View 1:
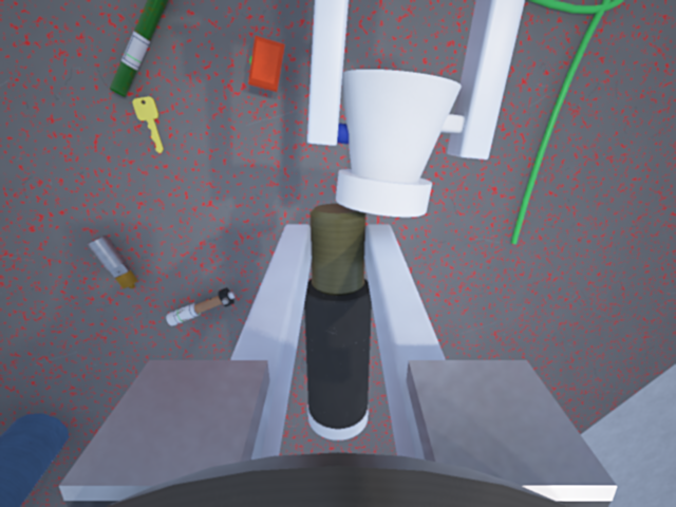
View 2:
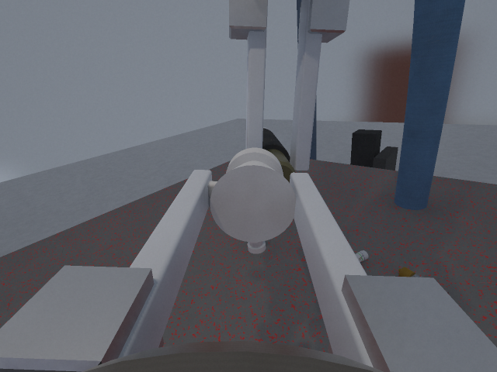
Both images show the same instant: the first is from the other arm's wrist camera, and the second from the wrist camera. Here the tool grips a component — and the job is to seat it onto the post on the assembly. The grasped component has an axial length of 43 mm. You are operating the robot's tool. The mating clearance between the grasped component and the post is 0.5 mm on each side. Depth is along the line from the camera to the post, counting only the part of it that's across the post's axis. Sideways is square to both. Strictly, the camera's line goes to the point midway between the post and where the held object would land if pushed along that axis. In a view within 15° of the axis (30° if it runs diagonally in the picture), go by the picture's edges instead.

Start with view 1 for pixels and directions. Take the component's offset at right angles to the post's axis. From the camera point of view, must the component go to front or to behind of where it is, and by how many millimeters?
To behind, 3 mm

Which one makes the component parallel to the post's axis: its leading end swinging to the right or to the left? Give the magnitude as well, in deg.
Right, 6°

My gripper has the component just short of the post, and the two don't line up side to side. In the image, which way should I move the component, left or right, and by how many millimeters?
Left, 16 mm

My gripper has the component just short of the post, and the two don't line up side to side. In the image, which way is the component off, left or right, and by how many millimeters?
Right, 16 mm
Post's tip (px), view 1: (338, 208)
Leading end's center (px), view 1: (380, 205)
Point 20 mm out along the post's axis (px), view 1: (338, 155)
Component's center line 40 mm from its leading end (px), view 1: (398, 90)
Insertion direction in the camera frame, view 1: [0.00, 0.94, 0.34]
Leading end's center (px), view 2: (254, 174)
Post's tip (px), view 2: (279, 178)
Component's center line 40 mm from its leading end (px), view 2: (253, 203)
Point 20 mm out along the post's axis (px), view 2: (285, 191)
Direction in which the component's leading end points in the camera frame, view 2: [0.04, -0.39, 0.92]
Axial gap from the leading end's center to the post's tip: 2 mm
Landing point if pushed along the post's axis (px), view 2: (254, 173)
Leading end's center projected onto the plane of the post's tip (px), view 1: (380, 210)
